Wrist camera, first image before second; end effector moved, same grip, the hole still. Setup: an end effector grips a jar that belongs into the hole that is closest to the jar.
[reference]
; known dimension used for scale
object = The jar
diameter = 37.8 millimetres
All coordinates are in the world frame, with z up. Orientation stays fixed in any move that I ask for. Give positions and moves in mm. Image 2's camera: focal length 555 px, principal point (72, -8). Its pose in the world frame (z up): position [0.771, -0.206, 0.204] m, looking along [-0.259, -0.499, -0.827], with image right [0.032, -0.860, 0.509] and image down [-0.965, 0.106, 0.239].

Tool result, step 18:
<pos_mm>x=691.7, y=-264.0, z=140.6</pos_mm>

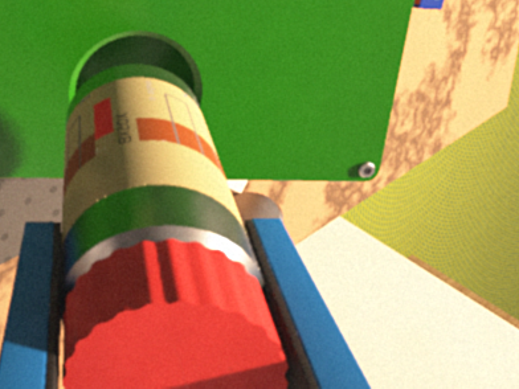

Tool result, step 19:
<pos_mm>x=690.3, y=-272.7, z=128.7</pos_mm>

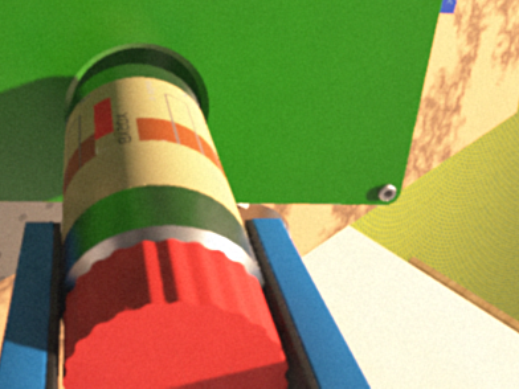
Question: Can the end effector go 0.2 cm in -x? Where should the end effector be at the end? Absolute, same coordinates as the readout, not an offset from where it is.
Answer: x=688.3, y=-272.7, z=128.7
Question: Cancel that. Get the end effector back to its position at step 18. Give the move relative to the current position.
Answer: x=1.4, y=8.7, z=11.9
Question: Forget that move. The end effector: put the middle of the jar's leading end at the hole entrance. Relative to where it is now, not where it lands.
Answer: x=0.2, y=-3.9, z=-3.1
